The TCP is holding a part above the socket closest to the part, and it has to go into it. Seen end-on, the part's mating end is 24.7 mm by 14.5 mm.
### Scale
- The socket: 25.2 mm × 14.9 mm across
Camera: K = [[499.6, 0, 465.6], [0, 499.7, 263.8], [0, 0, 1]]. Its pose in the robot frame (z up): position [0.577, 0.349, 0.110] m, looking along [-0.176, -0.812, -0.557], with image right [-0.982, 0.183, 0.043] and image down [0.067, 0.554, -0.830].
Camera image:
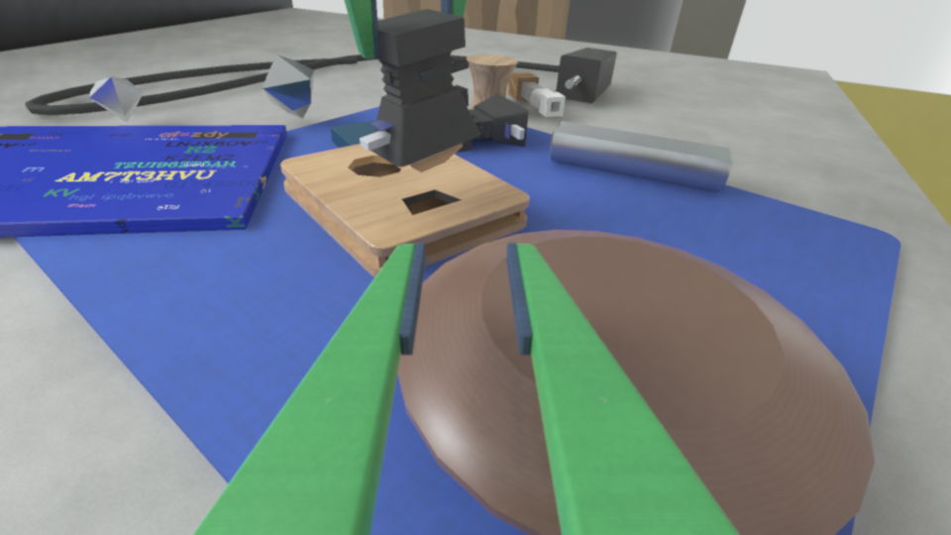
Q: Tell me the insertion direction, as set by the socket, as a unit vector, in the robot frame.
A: [0.00, 0.00, -1.00]

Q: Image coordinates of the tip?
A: (428, 164)

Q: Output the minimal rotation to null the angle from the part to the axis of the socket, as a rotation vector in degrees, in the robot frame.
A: [4, -6, 0]

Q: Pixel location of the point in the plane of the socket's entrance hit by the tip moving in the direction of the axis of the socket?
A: (428, 200)

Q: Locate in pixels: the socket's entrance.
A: (428, 200)

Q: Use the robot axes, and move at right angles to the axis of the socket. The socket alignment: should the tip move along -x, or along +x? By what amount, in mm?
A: +x, 0.1 mm

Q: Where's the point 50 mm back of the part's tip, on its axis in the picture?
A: (413, 32)

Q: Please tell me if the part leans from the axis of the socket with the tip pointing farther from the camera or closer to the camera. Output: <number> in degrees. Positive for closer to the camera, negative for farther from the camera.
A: -4

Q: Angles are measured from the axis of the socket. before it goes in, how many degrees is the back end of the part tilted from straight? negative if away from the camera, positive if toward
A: +4°

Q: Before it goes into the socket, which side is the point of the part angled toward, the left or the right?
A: It's angled toward the right.

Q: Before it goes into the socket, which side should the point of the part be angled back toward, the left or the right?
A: It should be angled back toward the left.

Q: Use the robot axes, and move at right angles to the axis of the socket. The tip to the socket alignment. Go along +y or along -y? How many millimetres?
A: +y, 0.1 mm

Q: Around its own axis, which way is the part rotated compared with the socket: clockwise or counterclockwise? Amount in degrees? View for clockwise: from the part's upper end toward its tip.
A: Counterclockwise, 2°
